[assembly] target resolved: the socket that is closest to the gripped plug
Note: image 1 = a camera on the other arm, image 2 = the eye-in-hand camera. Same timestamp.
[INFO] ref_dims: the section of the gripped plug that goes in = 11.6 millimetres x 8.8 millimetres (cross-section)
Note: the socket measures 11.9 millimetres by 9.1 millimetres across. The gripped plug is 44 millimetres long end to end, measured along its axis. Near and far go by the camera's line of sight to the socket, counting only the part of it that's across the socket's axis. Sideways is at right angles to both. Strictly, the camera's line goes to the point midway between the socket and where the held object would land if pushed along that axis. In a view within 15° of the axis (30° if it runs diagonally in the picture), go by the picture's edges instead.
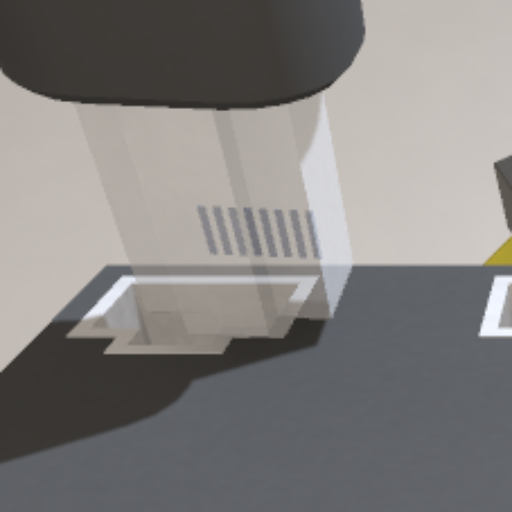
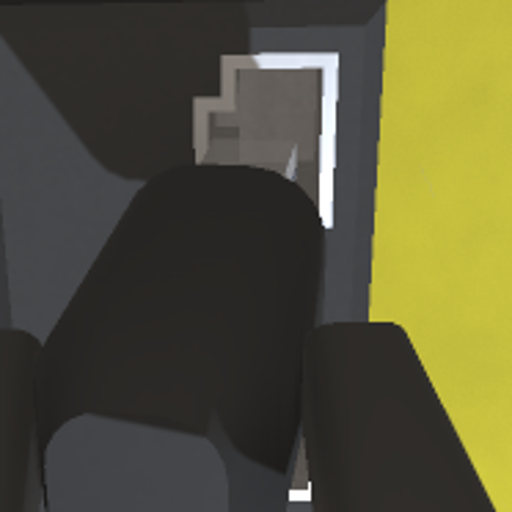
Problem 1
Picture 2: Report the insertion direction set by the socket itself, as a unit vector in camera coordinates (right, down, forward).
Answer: [0.09, -0.49, 0.87]

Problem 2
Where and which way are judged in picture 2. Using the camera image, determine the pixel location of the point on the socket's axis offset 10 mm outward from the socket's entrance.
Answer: (277, 180)

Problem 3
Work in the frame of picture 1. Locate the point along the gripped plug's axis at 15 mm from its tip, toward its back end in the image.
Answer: (194, 56)

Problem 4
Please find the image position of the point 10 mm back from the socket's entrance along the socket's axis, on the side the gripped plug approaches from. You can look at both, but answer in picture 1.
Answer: (156, 158)

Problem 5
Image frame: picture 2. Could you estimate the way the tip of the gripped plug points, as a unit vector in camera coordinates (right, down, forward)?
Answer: [0.21, -0.53, 0.82]

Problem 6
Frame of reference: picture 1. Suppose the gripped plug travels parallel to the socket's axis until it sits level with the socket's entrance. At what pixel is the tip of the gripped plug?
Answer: (261, 317)

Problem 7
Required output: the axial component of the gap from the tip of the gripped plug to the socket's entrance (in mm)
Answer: 2.1 mm

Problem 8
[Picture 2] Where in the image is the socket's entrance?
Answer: (278, 143)

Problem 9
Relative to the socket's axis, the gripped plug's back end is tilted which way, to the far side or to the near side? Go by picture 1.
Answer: Near side

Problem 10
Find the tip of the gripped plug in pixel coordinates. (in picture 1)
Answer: (254, 289)

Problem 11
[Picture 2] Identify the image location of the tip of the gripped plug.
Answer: (254, 208)

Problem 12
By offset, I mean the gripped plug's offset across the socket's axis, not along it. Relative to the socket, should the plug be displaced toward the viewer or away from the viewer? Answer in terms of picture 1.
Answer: Away from the viewer

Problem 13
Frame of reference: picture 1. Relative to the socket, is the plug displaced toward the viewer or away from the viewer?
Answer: Toward the viewer

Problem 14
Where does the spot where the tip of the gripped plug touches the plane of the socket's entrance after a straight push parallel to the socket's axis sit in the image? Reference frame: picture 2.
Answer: (254, 200)

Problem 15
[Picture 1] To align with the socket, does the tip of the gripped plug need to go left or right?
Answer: Left

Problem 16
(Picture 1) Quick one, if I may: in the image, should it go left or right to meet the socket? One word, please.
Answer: left

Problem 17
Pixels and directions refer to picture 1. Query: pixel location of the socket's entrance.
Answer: (199, 305)

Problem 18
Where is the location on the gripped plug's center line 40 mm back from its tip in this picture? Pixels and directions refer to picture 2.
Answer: (153, 470)
